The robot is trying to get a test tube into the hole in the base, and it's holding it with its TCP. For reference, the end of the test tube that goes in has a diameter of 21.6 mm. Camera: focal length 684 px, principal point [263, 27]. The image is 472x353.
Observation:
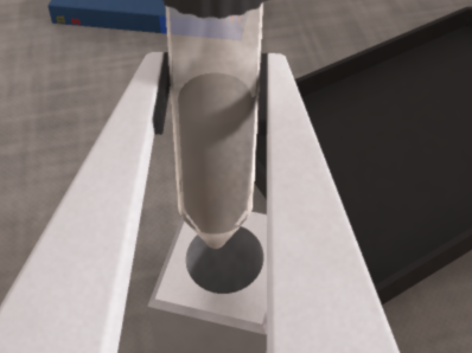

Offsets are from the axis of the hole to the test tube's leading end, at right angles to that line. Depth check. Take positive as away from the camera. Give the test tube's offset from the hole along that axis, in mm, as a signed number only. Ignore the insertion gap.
-1.8
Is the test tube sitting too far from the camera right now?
No
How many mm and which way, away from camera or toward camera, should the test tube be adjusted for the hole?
1.8 mm away from the camera.
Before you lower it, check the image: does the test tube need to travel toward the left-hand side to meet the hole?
No
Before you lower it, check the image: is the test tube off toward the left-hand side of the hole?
Yes
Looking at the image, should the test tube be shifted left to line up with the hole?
No
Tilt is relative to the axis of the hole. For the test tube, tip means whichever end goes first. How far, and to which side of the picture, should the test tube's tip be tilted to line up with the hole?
2° to the right
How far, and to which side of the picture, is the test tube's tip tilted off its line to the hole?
2° to the left
